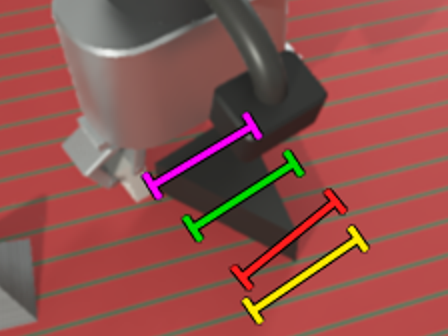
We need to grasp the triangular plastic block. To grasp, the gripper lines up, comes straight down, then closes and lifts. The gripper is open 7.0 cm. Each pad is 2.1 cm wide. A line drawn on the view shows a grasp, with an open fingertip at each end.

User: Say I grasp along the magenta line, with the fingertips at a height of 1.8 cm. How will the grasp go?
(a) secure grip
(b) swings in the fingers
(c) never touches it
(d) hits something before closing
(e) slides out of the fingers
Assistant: a
